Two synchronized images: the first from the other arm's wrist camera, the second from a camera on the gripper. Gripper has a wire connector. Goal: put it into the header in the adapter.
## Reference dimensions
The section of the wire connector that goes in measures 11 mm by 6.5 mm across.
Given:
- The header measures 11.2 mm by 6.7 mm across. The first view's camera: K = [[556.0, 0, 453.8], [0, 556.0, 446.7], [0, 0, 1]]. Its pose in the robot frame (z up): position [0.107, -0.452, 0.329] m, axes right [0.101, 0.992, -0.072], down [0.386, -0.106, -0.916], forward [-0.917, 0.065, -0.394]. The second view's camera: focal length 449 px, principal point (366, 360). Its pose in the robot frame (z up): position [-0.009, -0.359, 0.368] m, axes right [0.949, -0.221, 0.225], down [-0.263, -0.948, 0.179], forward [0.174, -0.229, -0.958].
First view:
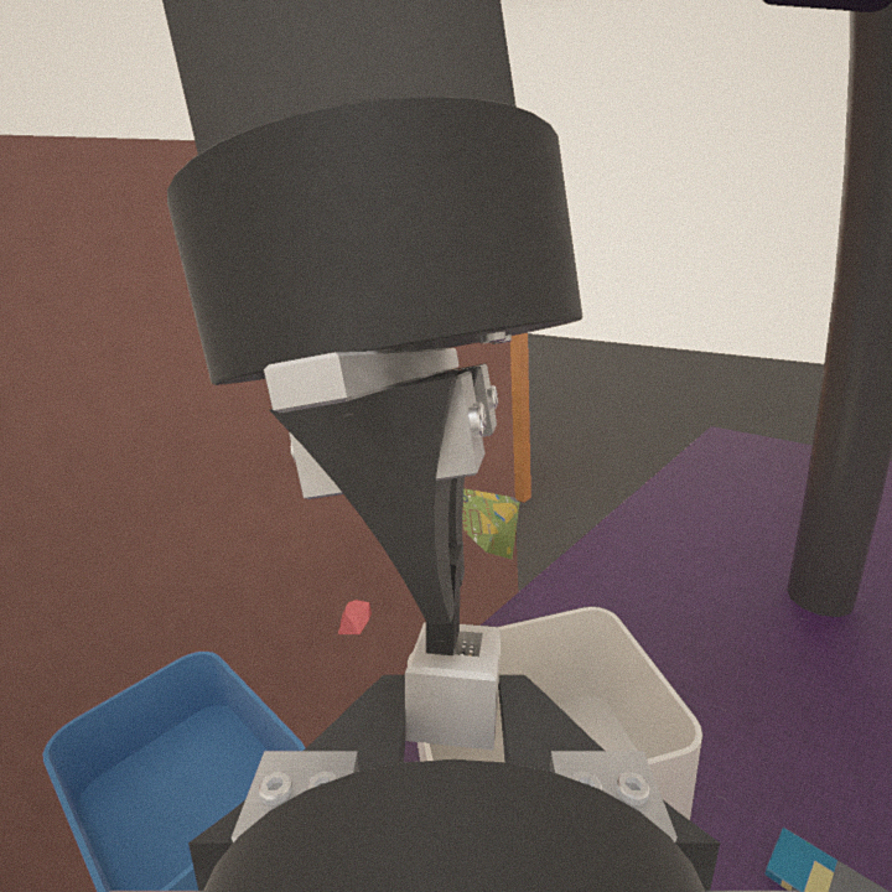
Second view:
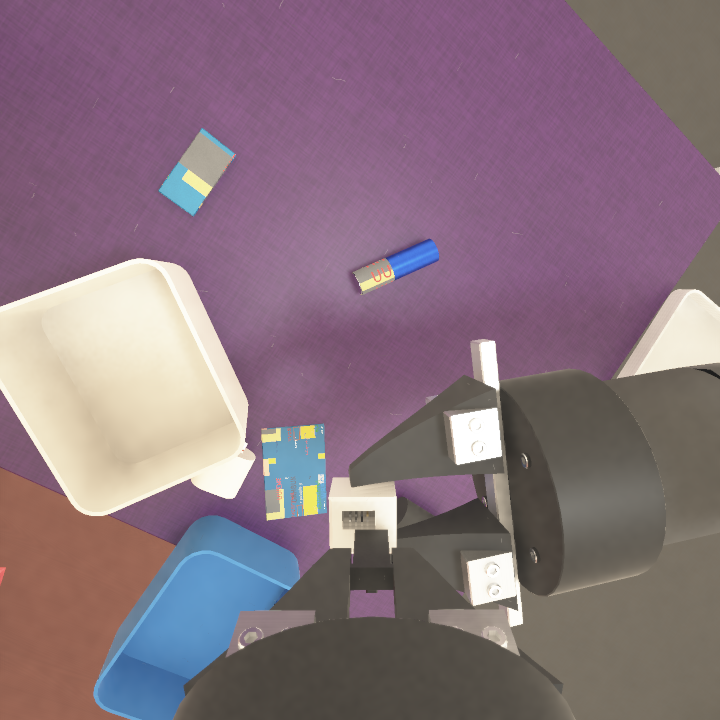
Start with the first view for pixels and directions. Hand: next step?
Shift the wire connector 5.9 mm to the right and 3.6 mm away from the viewer. Then push it straight in.
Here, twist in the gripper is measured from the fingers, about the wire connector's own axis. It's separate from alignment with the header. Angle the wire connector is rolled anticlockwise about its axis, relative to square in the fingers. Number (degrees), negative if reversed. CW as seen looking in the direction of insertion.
0
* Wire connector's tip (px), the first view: (443, 643)
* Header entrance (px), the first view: (467, 643)
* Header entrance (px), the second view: (358, 520)
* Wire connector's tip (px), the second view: (371, 538)
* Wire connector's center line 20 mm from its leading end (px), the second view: (371, 573)
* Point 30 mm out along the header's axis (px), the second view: (356, 572)
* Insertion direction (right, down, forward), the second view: [0.01, -0.12, 0.99]
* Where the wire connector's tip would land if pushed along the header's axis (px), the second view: (371, 535)
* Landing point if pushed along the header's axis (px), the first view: (442, 650)
